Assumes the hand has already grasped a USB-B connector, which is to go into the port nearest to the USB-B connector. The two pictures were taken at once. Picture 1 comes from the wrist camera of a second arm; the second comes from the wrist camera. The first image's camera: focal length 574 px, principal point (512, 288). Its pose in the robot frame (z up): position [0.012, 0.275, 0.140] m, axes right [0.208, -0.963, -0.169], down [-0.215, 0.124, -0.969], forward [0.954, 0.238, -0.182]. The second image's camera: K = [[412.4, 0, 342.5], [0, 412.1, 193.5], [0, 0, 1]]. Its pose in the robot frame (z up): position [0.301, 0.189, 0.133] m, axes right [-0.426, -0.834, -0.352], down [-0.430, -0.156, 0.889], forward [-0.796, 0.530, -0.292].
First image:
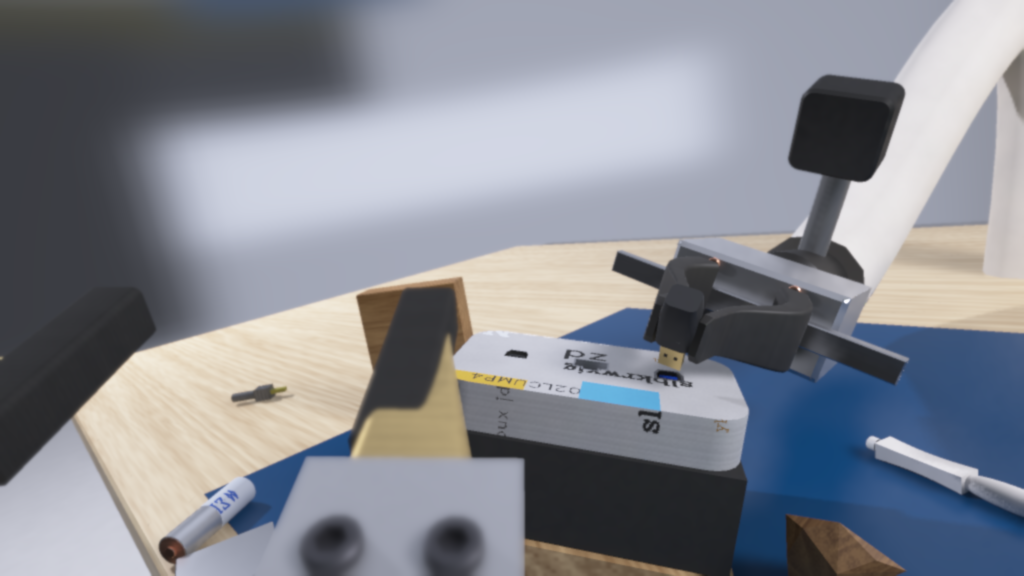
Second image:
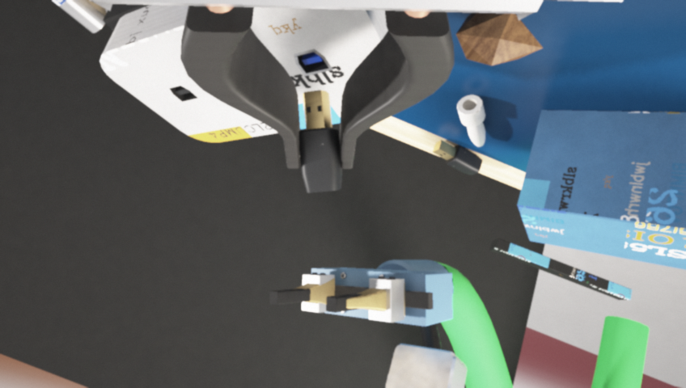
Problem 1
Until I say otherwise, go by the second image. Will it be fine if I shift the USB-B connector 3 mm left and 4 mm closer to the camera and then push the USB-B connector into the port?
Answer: No. Tilt the USB-B connector's rear end 18° left and 27° closer to the camera, pivoting on its tip. Twist it 18° counterclockwise, as seen from its rear end. Then make that move, and guide it straight in.

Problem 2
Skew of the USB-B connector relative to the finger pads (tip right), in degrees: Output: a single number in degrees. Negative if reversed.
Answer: -5
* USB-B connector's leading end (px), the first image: (671, 359)
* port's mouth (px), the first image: (668, 375)
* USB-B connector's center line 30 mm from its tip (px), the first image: (683, 301)
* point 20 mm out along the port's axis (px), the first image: (676, 323)
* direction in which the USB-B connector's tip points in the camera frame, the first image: [0.07, 0.71, 0.70]
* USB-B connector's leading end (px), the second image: (314, 92)
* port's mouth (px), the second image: (311, 62)
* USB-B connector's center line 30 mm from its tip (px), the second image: (323, 184)
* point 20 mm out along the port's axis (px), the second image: (300, 113)
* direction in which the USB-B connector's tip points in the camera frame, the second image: [-0.09, -0.99, -0.08]
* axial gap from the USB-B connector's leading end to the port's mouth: 8 mm
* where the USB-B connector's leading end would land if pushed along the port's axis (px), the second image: (318, 73)
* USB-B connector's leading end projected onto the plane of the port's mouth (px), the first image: (668, 380)
